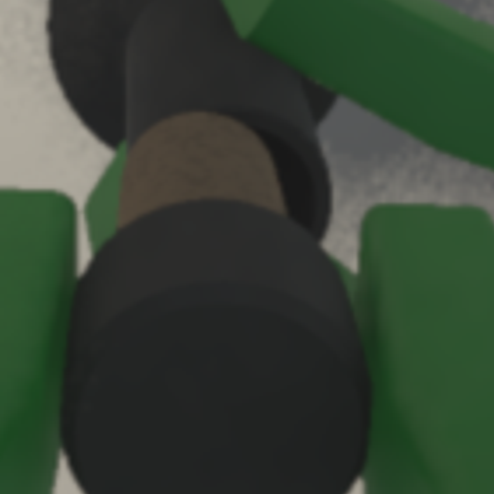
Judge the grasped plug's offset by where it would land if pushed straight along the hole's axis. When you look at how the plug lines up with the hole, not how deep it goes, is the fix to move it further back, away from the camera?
Yes
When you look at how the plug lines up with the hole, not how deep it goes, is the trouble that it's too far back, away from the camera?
No
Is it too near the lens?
Yes
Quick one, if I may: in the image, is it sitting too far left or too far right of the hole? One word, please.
left
